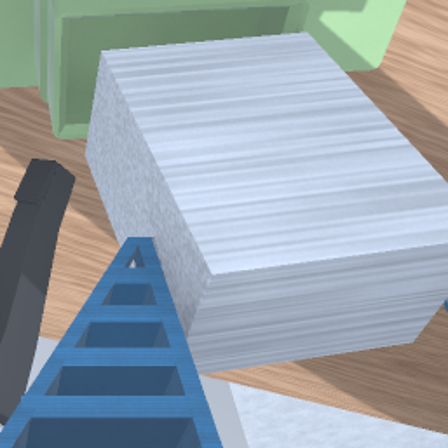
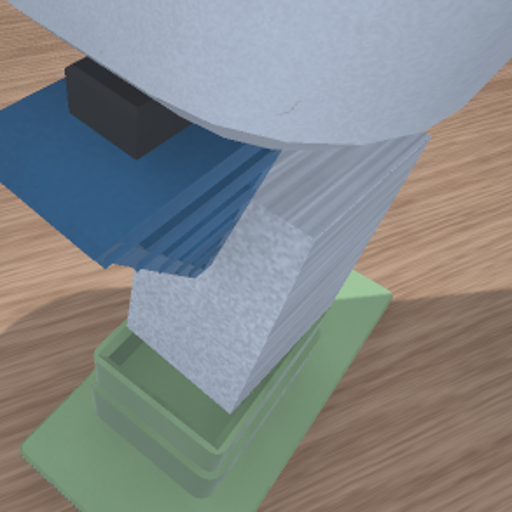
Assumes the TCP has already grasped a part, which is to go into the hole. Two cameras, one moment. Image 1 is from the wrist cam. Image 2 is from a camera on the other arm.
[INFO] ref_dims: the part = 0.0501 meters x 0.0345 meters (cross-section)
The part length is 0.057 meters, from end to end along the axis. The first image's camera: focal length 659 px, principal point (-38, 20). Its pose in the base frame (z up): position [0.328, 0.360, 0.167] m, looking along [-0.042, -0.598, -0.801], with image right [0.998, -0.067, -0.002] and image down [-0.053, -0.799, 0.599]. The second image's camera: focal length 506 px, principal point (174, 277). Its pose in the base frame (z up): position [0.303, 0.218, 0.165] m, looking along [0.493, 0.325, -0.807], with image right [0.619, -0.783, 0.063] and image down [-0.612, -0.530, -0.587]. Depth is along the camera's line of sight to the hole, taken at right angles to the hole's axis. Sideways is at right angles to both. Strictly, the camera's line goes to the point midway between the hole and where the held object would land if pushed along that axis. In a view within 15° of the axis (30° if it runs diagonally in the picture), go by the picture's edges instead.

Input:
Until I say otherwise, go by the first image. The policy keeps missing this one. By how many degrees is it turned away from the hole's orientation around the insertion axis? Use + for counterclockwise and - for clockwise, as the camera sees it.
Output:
-3.8°
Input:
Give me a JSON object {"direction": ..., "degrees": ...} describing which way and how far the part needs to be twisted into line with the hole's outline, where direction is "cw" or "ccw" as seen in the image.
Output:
{"direction": "ccw", "degrees": 3.8}
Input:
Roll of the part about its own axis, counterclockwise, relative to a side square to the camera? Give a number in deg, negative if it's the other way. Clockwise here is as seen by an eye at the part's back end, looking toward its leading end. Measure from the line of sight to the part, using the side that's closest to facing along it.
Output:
-33.1
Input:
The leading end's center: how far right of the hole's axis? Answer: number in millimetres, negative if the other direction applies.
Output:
2.5
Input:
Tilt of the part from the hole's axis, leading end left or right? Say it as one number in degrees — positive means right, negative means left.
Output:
-7.6
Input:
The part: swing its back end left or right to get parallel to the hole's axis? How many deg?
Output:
7.6° left
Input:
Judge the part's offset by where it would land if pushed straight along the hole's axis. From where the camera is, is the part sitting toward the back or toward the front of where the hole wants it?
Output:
back
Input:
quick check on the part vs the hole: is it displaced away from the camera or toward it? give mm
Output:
away from the camera, 3.8 mm
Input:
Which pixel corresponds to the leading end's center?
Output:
(190, 95)
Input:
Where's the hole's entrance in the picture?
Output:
(171, 75)
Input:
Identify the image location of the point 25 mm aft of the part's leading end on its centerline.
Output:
(238, 174)
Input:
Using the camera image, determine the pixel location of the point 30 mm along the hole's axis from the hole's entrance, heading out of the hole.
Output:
(206, 168)
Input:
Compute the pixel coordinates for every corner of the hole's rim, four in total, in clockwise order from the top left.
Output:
(70, 23), (292, 11), (261, 121), (66, 130)
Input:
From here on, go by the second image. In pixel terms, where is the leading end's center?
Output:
(234, 315)
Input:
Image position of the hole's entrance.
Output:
(217, 328)
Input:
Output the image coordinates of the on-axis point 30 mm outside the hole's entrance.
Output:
(234, 263)
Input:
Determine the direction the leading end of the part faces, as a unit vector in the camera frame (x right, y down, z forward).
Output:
[-0.15, 0.67, 0.73]
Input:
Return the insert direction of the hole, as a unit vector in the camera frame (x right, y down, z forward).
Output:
[-0.06, 0.59, 0.81]
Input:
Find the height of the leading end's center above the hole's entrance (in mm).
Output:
5.1
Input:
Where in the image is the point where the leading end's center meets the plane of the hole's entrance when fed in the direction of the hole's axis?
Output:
(232, 324)
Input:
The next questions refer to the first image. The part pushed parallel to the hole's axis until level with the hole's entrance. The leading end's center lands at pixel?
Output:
(185, 82)
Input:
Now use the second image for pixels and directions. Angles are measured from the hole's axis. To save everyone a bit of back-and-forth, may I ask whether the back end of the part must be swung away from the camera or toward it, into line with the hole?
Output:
Toward
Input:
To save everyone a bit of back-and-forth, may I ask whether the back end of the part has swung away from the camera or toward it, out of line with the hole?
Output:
Away
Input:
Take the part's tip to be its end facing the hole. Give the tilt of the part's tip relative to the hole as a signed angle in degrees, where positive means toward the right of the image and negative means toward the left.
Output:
-3.0°
